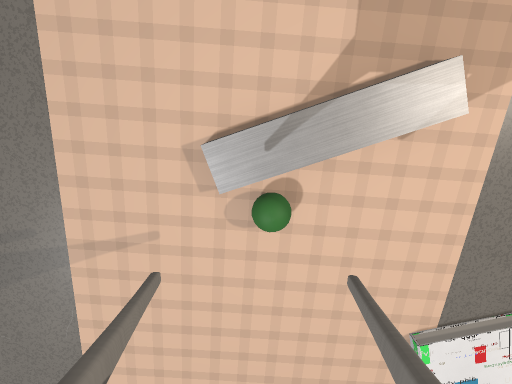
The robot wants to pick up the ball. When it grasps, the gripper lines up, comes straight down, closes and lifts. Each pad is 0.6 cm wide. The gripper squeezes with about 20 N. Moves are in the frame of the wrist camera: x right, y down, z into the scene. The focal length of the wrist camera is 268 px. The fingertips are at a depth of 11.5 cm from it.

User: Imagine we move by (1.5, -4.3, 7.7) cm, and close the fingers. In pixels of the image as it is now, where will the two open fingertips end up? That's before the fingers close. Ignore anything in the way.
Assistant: (219, 182) and (331, 184)

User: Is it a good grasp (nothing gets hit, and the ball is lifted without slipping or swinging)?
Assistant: No.
